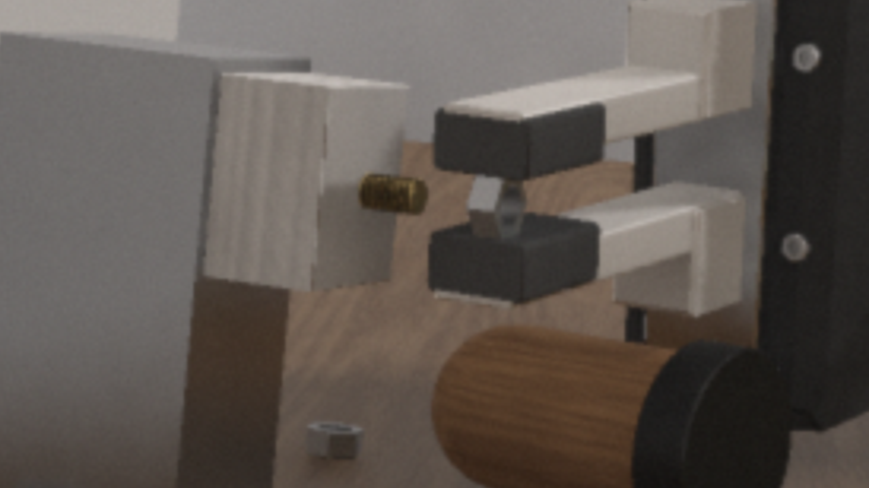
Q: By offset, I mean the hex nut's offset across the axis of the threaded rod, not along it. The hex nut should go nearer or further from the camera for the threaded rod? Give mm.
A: Nearer, 4 mm.

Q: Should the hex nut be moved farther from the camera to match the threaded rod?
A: No

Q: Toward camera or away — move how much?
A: 4 mm toward the camera.
